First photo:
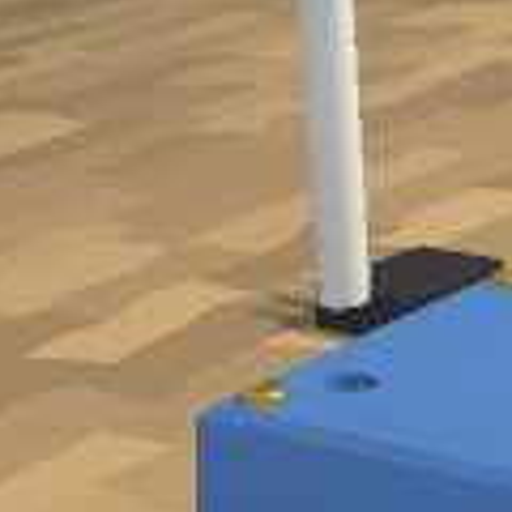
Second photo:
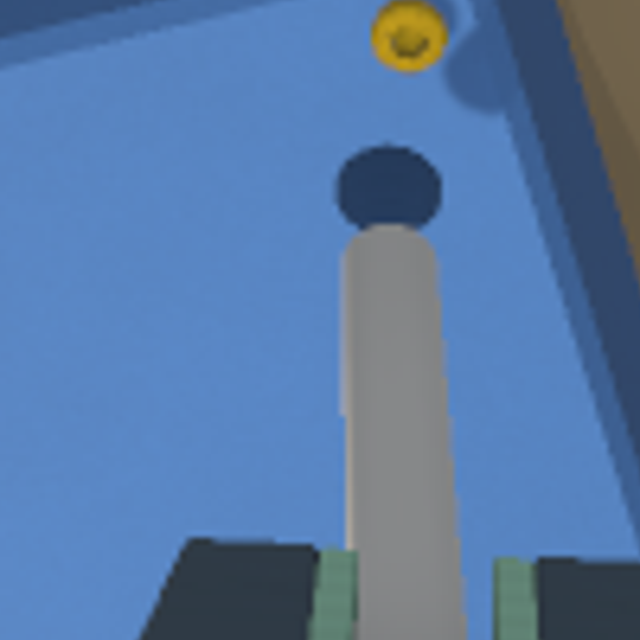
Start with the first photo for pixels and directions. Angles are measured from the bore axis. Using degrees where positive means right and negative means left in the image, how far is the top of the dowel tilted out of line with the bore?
-5°

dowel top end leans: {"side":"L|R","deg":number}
{"side":"L","deg":5}

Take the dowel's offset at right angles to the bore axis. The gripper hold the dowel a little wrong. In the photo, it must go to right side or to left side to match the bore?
Right side
